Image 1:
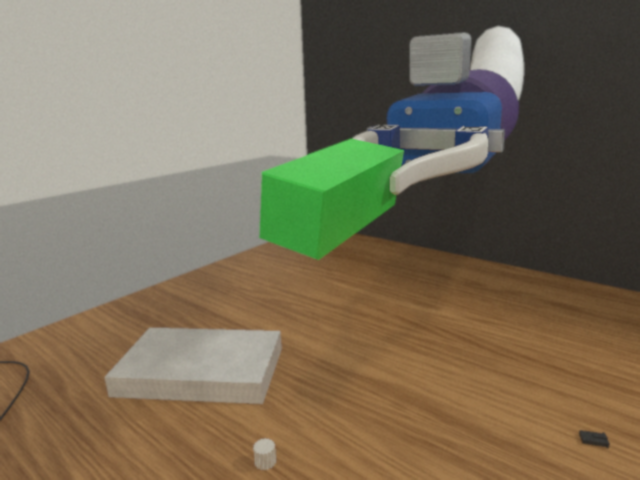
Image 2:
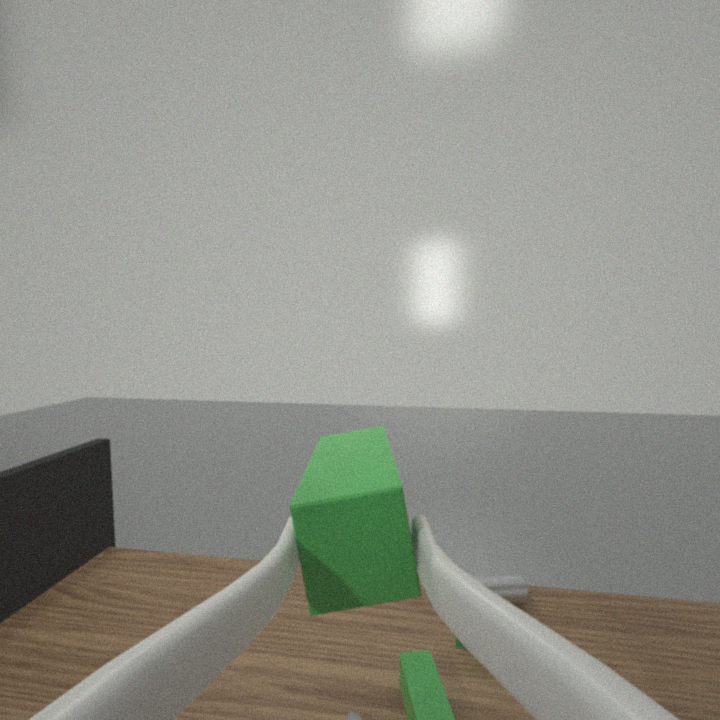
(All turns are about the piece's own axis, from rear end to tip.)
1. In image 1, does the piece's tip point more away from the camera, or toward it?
toward

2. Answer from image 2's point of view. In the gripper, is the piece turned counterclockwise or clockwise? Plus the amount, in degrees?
counterclockwise, 10.1°

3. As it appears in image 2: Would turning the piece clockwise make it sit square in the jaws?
yes
